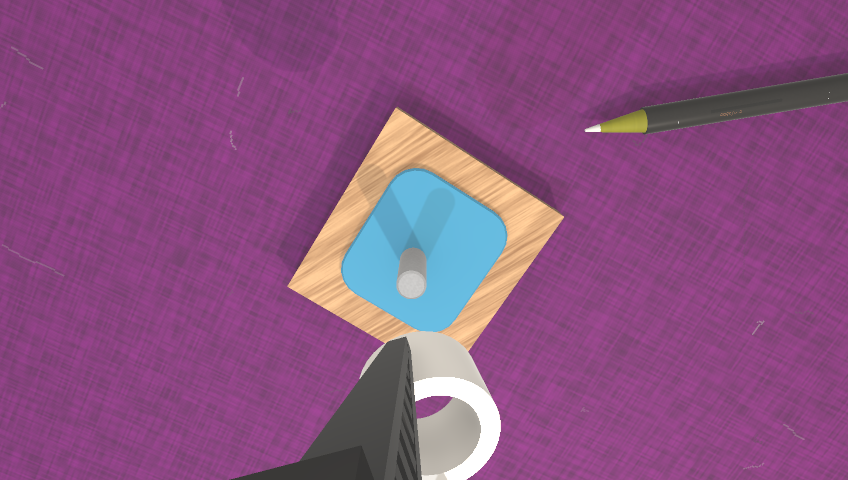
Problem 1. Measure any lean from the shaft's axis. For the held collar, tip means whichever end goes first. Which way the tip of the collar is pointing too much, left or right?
It points too much to the left.

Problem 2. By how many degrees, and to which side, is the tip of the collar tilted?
11° to the left

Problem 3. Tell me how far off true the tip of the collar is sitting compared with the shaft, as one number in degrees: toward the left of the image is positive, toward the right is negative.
11°

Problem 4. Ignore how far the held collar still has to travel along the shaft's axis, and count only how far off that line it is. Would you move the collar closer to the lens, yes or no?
Yes

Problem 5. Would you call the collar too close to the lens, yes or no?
No

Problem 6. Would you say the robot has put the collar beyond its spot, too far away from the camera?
Yes

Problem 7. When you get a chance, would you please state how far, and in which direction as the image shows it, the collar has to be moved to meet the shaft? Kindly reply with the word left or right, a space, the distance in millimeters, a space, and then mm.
left 3.2 mm

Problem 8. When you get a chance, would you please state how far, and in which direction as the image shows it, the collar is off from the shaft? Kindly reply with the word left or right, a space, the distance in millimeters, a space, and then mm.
right 3.2 mm

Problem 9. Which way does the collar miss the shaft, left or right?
right

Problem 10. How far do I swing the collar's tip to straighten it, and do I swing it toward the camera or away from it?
4°, away from the camera
